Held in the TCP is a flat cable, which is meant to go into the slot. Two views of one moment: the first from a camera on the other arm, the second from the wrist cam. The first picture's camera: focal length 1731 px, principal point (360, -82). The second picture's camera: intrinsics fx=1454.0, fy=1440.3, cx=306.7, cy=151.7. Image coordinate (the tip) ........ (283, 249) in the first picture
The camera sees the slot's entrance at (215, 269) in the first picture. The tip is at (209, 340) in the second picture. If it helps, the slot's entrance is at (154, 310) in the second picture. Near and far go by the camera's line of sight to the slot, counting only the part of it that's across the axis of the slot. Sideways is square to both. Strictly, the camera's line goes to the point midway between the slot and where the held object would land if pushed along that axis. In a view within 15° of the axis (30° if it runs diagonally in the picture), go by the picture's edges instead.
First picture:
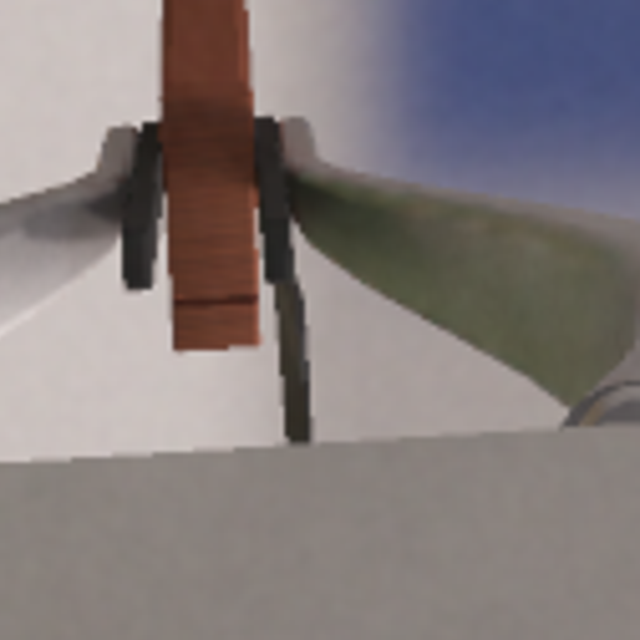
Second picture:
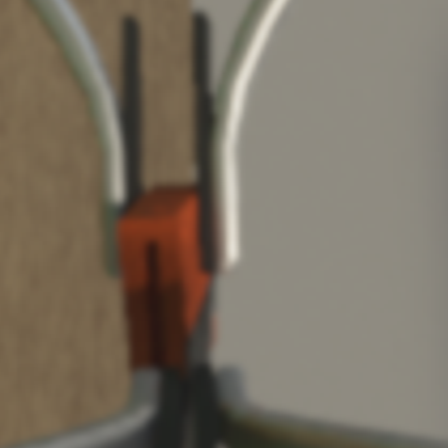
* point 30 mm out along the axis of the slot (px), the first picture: (225, 502)
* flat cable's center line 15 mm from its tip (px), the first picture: (293, 369)
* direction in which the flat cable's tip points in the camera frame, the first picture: [-0.05, -0.92, -0.39]
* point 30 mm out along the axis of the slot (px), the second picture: (111, 380)
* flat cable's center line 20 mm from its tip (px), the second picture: (195, 383)
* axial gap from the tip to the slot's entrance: 0.9 mm
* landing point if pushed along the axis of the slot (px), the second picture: (210, 338)
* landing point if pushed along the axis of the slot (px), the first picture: (283, 242)
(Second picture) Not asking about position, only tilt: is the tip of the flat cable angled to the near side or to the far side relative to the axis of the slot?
far side
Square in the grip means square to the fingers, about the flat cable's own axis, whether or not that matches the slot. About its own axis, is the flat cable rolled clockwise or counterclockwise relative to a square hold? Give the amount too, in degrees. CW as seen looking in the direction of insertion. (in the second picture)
clockwise, 6°
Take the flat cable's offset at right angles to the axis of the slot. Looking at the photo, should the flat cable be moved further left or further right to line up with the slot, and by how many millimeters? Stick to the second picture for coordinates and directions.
Further left, 8.1 mm
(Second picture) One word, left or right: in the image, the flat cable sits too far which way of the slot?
right
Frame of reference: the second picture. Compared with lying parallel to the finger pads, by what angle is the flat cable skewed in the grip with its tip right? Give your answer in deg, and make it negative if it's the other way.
5
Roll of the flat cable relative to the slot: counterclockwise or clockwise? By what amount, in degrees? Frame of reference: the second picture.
clockwise, 8°
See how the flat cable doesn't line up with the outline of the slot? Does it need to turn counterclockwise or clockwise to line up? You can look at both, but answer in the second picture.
counterclockwise
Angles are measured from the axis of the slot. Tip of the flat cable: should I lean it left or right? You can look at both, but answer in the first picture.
Right.
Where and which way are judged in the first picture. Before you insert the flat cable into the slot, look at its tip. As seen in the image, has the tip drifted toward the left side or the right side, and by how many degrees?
The left side, 3 degrees
